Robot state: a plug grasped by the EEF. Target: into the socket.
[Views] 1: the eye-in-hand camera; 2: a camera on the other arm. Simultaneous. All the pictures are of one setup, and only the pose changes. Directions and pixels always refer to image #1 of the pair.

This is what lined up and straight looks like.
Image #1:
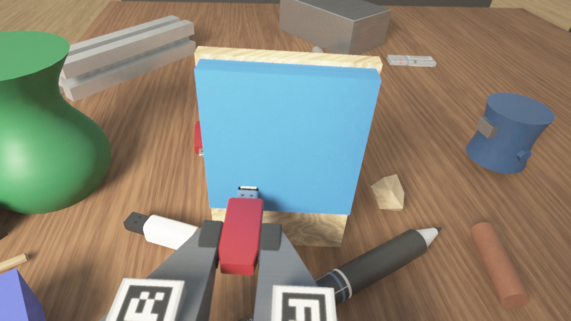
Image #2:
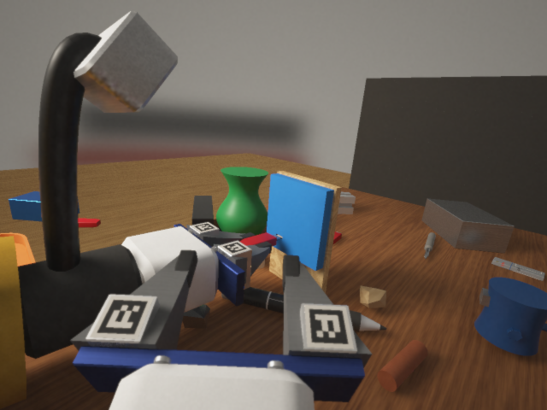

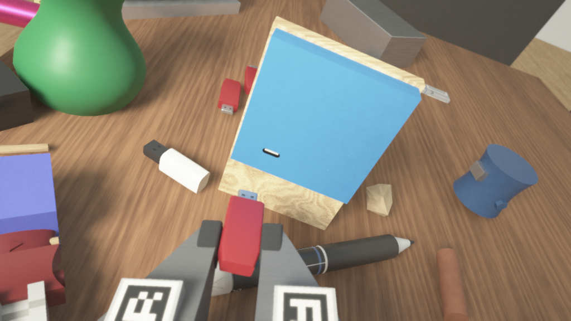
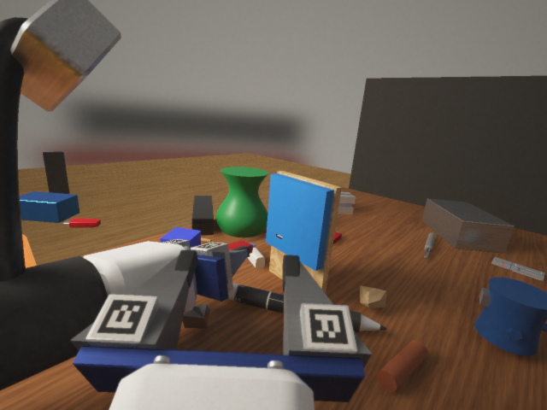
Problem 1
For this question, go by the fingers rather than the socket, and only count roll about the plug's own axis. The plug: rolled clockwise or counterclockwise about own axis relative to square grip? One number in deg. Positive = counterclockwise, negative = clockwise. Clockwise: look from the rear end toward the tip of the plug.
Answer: -15

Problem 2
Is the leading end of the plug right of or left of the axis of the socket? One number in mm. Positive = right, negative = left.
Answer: -4

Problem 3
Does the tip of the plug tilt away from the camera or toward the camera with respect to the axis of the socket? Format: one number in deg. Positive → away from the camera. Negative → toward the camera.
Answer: 4

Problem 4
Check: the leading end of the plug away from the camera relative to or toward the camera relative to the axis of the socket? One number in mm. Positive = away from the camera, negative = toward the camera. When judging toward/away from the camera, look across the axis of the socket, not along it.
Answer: 2

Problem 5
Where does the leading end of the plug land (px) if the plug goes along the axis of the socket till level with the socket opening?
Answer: (262, 154)

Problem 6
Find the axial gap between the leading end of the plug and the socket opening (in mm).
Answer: 26

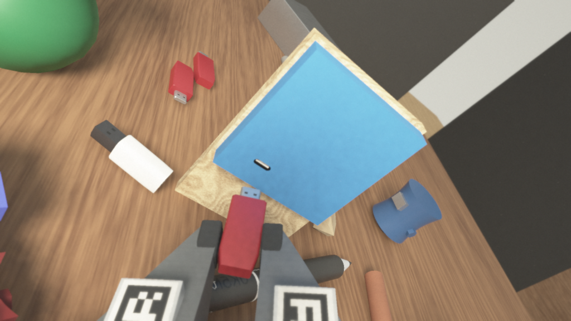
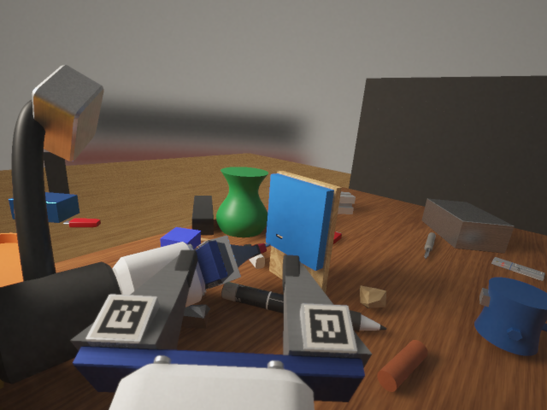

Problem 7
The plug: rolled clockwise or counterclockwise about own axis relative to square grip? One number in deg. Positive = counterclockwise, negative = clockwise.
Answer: -10

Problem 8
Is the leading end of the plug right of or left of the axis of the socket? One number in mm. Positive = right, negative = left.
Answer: -3

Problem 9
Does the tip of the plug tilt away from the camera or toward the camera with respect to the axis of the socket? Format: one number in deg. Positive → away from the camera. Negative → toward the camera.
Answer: -5

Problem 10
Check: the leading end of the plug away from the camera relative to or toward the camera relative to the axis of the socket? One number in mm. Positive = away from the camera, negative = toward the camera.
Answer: 4

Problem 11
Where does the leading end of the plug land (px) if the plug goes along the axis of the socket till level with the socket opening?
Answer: (253, 171)

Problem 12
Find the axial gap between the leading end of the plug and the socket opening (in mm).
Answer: 12

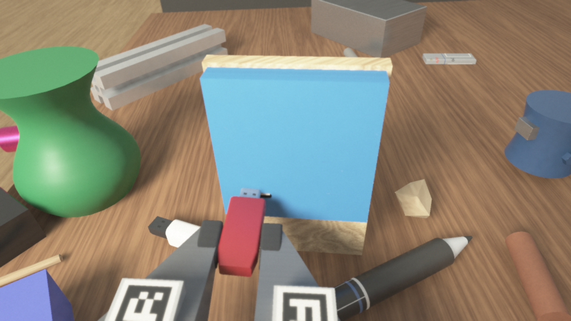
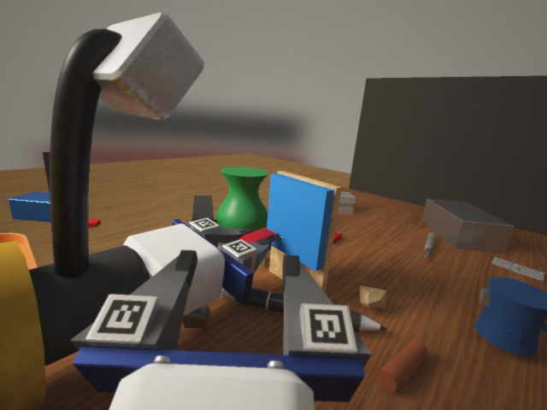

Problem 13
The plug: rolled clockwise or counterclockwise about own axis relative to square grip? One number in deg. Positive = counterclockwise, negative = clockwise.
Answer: 0

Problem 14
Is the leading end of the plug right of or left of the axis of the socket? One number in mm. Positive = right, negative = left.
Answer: -5

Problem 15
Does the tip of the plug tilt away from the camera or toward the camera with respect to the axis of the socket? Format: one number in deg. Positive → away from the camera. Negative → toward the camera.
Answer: -3

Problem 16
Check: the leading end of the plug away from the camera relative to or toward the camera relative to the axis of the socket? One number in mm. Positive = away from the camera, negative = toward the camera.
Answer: -2

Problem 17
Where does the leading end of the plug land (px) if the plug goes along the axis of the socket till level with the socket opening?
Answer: (251, 189)

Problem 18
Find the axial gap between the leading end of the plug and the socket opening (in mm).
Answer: 0

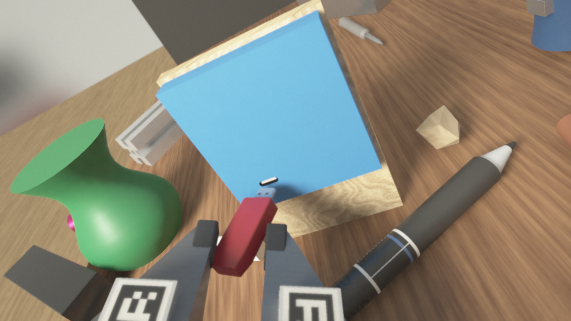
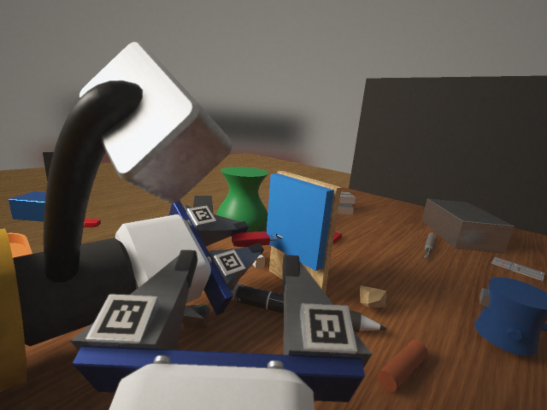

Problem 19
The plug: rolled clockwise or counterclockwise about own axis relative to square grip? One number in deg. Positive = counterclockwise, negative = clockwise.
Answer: 30

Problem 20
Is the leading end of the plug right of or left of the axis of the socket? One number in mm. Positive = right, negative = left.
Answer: 0

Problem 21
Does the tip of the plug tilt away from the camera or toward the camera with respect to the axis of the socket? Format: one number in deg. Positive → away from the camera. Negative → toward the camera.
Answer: -11

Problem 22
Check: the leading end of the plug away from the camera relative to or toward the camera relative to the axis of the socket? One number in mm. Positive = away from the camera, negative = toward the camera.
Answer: 0

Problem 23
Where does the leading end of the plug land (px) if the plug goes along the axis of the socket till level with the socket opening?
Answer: (268, 181)

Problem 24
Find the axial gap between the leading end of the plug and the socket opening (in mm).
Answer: 5
